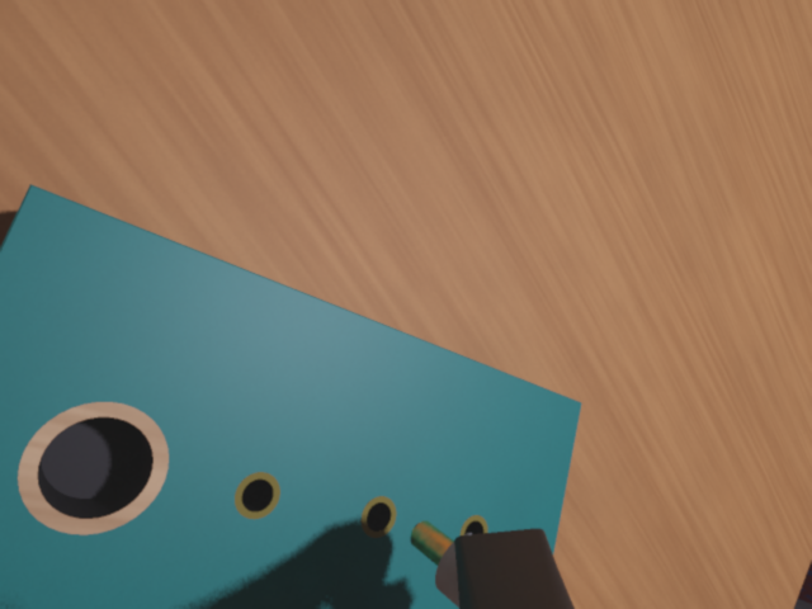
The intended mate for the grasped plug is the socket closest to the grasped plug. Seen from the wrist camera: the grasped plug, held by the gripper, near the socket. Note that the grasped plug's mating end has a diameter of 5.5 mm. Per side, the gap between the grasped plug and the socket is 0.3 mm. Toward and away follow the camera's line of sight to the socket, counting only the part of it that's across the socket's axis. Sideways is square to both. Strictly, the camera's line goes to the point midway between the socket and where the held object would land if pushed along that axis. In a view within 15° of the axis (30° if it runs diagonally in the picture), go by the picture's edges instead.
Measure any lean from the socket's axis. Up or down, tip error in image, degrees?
Up 9.0°

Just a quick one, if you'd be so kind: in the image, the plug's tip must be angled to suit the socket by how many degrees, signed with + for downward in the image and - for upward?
+9.0°

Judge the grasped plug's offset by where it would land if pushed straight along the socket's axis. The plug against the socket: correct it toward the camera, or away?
toward the camera

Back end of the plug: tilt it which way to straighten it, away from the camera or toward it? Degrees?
Toward the camera, 18.7°

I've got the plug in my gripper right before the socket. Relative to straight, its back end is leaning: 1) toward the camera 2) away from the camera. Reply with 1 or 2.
2

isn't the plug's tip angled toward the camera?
yes
